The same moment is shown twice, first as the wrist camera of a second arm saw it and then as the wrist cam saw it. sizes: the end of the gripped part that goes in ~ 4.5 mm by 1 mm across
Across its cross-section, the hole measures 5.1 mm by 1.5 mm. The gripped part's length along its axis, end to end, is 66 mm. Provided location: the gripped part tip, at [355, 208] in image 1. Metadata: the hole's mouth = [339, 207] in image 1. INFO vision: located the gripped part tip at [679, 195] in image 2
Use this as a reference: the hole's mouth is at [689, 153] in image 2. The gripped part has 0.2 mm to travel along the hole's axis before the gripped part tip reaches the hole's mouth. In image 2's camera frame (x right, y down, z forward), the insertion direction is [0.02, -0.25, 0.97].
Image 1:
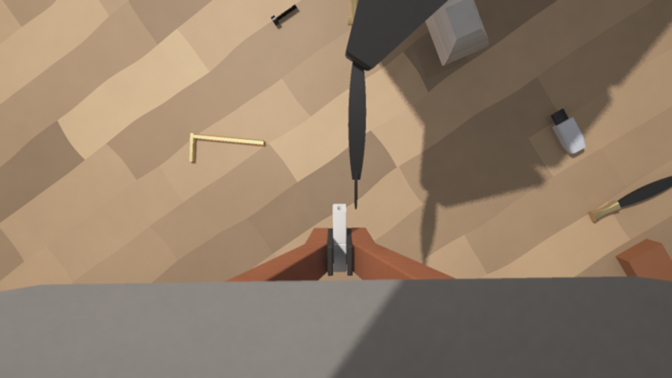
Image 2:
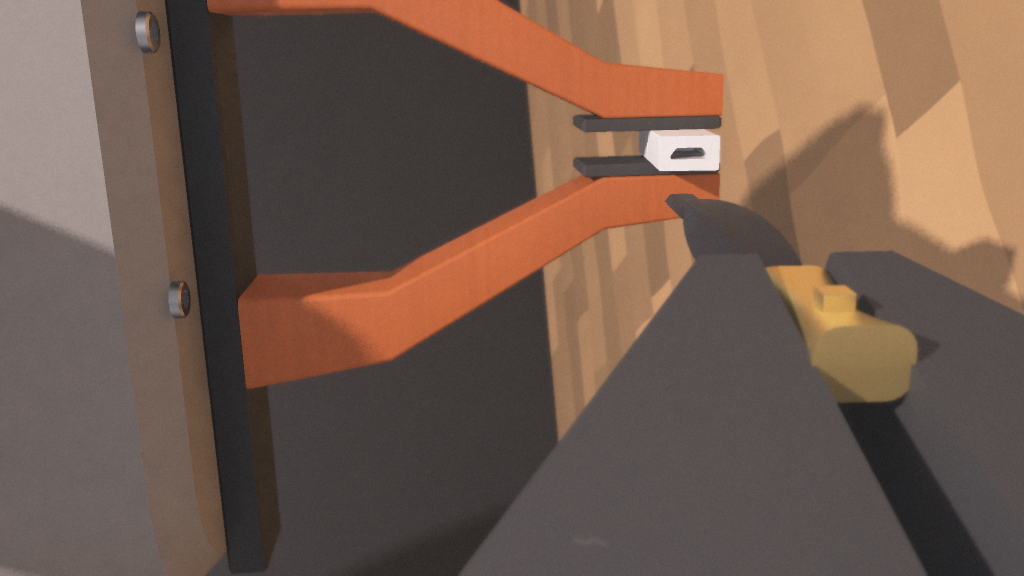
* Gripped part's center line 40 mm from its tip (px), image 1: [357, 89]
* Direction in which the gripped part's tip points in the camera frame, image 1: [0.00, 0.96, 0.29]
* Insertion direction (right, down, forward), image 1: [0.01, 0.95, 0.31]
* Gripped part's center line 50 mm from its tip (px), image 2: [789, 296]
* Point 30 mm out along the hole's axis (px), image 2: [738, 185]
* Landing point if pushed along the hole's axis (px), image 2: [678, 195]
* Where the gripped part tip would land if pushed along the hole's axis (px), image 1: [355, 208]
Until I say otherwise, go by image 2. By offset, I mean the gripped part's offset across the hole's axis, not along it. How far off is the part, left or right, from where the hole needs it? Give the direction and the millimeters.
1 mm left
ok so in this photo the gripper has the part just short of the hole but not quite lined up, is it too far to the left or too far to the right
too far to the left
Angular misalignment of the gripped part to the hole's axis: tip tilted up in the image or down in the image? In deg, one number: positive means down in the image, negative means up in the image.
-0.7
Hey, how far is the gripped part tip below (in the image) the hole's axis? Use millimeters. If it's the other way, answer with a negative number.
+6
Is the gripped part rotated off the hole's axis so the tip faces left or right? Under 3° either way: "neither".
neither
